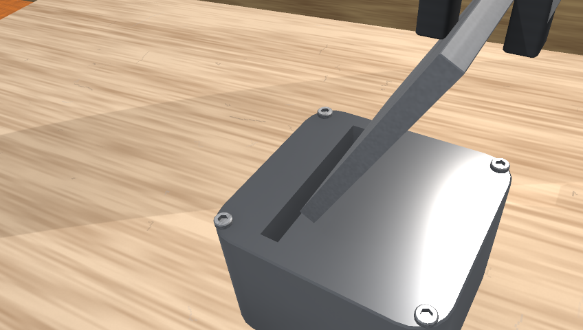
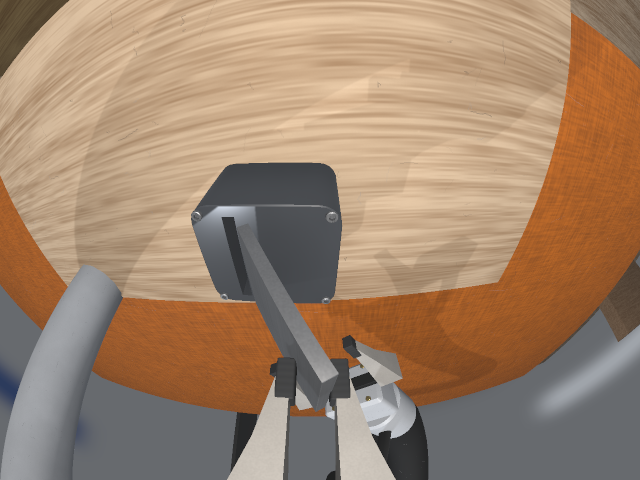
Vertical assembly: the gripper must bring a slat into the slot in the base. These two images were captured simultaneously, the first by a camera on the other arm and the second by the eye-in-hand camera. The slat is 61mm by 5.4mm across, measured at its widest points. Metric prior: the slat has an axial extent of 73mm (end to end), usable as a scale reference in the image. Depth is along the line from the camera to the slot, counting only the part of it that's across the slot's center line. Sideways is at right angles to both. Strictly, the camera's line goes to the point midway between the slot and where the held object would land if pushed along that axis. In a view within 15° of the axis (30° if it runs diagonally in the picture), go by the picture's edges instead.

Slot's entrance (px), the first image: (319, 177)
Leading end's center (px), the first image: (356, 153)
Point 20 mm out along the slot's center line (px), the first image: (316, 132)
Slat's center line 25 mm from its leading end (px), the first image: (392, 112)
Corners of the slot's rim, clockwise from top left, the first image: (353, 125), (368, 130), (277, 242), (260, 234)
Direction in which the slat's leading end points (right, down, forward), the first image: [-0.31, 0.44, 0.84]
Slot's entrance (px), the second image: (238, 261)
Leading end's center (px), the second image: (252, 270)
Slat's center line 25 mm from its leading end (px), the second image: (270, 306)
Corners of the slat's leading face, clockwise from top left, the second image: (236, 226), (248, 223), (264, 300), (256, 303)
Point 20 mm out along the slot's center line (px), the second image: (230, 288)
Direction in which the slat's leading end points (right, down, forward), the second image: [-0.50, -0.61, 0.62]
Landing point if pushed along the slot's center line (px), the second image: (255, 255)
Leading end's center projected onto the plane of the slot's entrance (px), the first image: (356, 177)
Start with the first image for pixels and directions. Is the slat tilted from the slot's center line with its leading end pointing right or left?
Left
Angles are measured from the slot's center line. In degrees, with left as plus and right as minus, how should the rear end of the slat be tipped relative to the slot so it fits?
+24°
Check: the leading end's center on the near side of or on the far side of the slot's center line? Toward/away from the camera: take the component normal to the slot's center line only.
Near side
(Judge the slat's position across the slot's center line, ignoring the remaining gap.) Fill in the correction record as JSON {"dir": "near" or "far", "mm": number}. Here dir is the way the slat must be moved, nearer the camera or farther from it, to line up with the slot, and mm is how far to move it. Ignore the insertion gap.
{"dir": "far", "mm": 1.0}
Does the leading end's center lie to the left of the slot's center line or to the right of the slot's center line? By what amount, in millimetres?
Right, 12.5 mm
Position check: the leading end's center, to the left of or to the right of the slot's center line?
Right
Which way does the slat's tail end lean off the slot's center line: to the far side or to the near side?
Near side
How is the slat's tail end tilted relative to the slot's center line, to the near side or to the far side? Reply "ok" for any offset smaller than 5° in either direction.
Near side
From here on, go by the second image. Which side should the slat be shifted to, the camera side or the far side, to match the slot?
The far side, 9.2 mm.
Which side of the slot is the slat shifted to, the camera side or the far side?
The camera side, 9.2 mm.
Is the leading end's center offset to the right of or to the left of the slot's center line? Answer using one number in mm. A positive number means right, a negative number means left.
8.5
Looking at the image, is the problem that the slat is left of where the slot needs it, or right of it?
It's right of it.
